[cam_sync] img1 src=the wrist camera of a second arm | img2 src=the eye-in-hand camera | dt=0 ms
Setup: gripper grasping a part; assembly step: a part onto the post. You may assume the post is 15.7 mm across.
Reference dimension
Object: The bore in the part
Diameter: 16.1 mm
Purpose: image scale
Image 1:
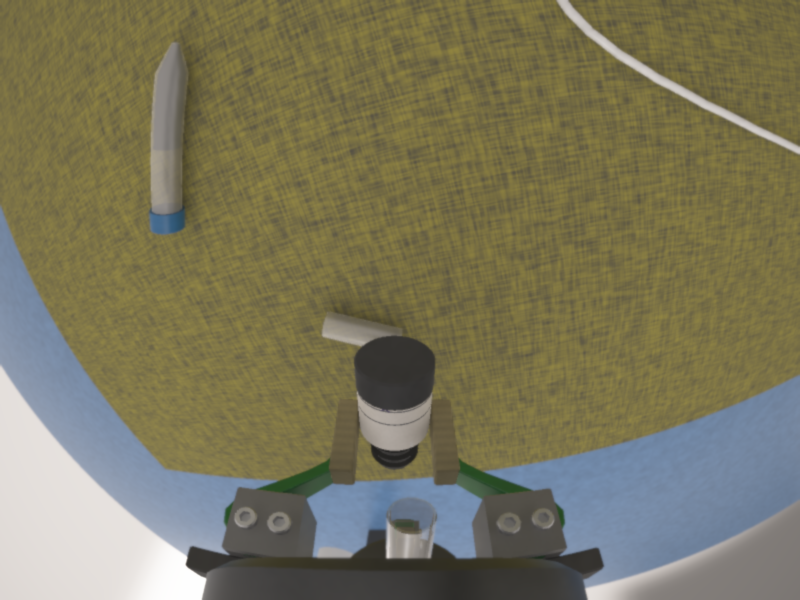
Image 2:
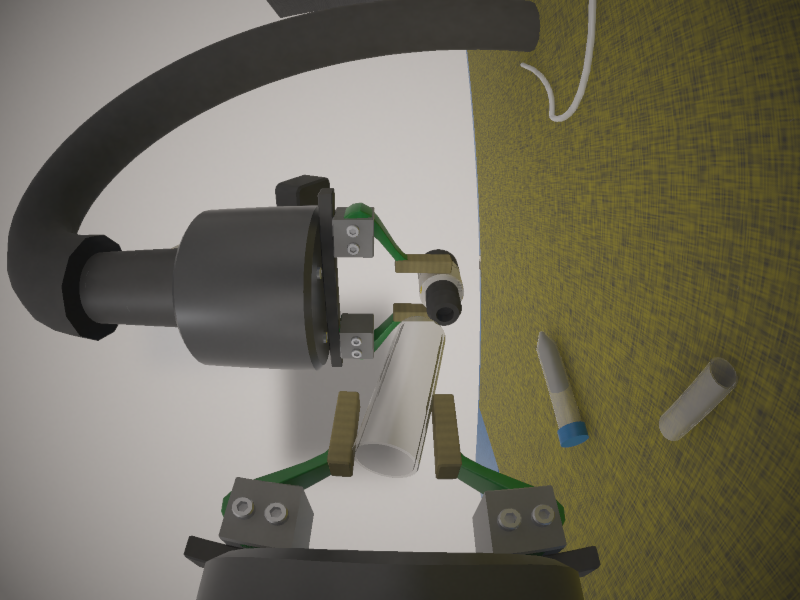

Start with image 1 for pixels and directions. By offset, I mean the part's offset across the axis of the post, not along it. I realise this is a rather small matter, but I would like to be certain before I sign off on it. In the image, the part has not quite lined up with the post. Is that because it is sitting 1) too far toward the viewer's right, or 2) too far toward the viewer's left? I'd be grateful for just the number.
1

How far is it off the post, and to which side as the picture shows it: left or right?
6.8 mm to the right

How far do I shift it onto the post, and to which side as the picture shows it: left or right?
6.8 mm to the left

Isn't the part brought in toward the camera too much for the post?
Yes

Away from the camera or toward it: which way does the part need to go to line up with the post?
away

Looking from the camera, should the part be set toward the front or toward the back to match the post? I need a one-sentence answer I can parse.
It should be set toward the back.

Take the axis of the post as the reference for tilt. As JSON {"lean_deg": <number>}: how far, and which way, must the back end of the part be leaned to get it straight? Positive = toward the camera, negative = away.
{"lean_deg": -12}

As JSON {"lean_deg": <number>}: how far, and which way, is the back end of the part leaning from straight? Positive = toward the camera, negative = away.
{"lean_deg": 12}

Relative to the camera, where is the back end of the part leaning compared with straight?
Toward the camera
